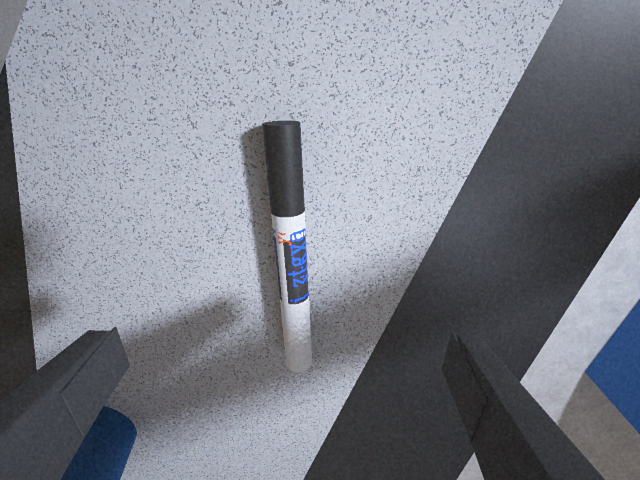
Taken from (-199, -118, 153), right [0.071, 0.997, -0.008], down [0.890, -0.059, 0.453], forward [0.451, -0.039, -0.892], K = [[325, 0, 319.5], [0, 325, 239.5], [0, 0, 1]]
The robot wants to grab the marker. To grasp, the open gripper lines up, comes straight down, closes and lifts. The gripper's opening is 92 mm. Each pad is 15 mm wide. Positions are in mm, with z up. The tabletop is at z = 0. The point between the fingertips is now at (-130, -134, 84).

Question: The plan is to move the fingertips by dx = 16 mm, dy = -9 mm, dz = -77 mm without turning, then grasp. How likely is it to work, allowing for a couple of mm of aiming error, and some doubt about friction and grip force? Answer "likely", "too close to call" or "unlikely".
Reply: likely
